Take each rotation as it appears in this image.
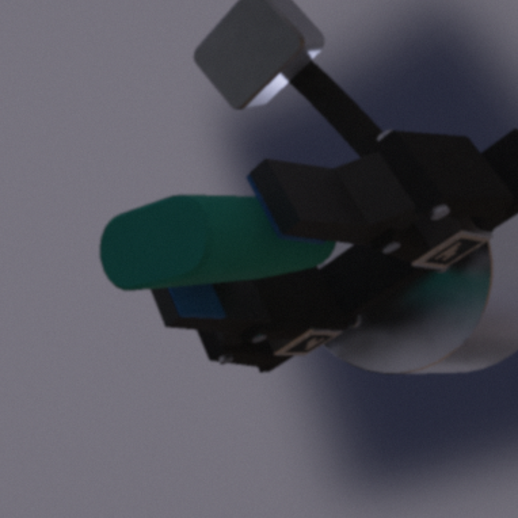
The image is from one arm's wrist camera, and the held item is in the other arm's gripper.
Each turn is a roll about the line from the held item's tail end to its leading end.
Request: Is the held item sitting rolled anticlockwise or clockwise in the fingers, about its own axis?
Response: Clockwise
